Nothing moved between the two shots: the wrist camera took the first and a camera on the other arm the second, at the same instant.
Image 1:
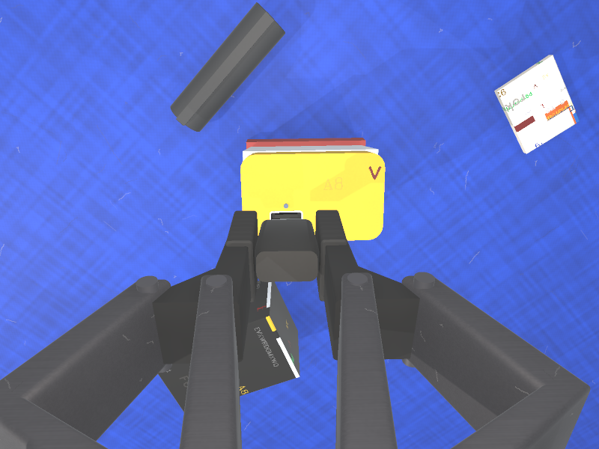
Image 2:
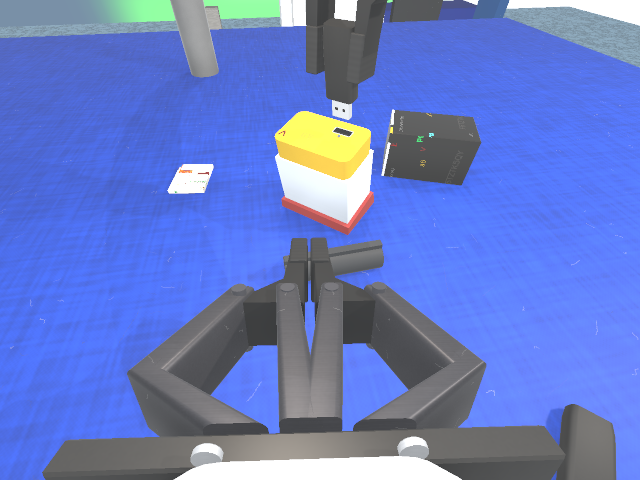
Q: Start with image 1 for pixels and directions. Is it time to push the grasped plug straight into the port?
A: Yes. It's lined up and straight, so guide it straight in.

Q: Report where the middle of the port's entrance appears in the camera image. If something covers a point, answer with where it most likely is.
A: (286, 218)

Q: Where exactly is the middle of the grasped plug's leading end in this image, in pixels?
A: (286, 224)

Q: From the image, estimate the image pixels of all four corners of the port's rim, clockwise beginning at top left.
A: (271, 212), (301, 212), (301, 224), (271, 224)

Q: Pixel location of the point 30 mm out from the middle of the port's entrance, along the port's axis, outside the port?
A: (286, 237)

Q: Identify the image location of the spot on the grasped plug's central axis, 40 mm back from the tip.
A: (286, 255)

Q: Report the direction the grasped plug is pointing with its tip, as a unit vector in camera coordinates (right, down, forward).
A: [-0.03, -0.23, 0.97]

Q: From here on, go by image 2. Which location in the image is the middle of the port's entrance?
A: (342, 131)

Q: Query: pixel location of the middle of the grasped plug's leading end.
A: (342, 116)

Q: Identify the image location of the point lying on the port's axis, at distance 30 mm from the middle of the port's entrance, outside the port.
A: (342, 86)

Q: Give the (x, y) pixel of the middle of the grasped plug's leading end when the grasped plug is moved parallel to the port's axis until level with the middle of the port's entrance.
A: (342, 132)

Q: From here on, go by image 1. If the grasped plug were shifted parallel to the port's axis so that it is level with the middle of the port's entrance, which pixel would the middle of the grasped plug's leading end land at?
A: (286, 218)

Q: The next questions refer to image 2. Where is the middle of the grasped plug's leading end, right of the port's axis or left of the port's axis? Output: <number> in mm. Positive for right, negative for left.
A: -0.3
